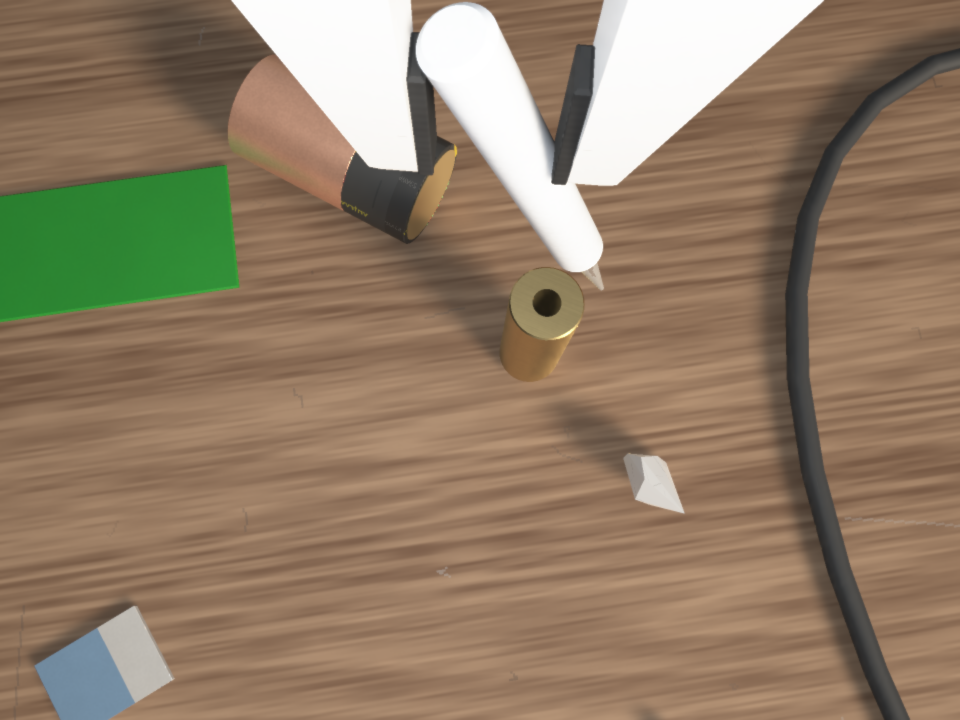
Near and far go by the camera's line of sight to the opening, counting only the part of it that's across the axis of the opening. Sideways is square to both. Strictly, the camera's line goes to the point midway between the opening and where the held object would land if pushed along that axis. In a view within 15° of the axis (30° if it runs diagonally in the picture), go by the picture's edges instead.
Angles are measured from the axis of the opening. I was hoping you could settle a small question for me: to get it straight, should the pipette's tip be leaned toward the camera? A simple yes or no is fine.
Yes
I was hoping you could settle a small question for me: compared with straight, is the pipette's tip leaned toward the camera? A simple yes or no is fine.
No
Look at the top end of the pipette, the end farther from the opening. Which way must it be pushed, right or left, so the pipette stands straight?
Right
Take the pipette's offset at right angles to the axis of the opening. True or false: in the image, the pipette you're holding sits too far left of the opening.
False
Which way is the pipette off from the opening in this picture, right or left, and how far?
Right, 9.8 mm
